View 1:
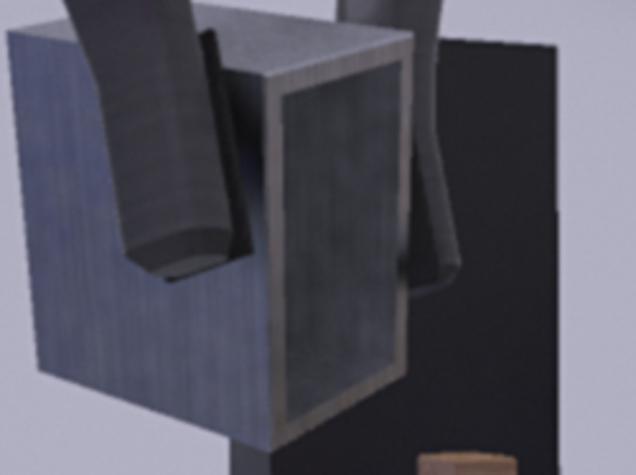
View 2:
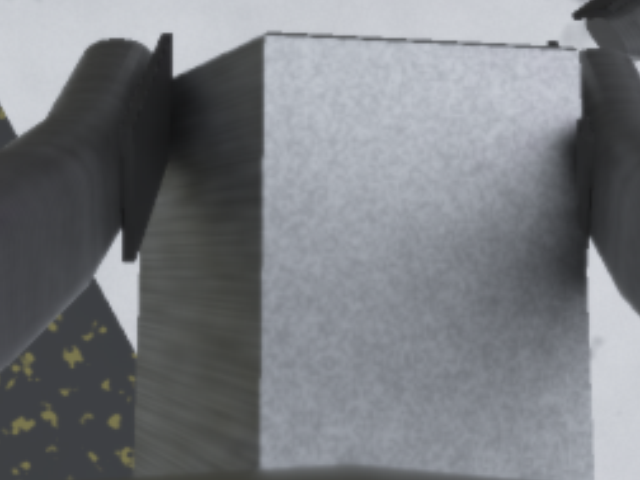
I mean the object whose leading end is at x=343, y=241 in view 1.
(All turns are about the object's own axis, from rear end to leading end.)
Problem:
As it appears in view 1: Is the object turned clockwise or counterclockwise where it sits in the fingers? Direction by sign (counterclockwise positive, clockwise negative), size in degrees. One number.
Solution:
20
